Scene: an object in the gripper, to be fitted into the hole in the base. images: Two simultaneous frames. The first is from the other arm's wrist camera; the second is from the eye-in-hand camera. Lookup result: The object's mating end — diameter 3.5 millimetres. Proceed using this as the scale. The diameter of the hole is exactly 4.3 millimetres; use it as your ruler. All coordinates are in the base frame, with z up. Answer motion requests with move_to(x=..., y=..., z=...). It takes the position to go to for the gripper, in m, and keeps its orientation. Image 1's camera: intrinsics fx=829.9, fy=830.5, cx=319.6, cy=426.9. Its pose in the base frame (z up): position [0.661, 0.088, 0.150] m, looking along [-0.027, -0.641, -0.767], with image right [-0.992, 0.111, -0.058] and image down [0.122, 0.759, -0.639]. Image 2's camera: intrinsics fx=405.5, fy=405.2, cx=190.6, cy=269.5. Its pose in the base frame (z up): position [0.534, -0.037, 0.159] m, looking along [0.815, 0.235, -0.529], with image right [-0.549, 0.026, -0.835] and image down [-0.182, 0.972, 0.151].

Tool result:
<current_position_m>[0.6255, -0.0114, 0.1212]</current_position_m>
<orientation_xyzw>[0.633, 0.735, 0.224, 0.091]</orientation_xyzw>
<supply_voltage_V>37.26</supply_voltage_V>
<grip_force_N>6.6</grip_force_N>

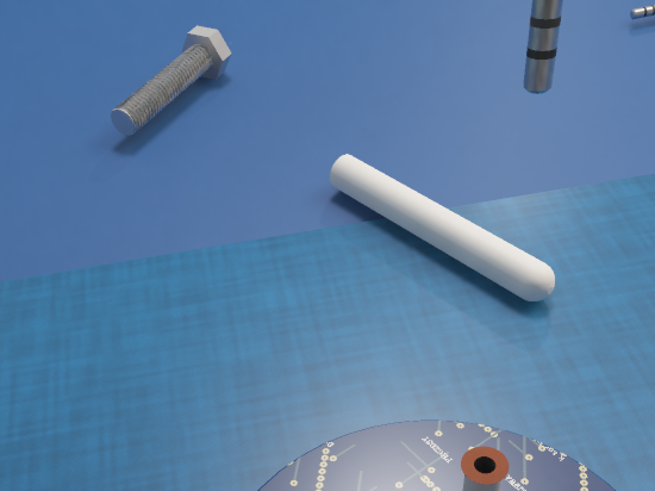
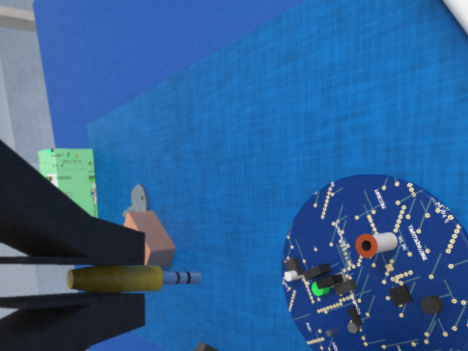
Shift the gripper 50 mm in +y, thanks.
move_to(x=0.6255, y=0.0386, z=0.1212)
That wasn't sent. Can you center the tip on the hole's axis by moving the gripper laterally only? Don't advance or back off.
move_to(x=0.6247, y=-0.0114, z=0.1212)
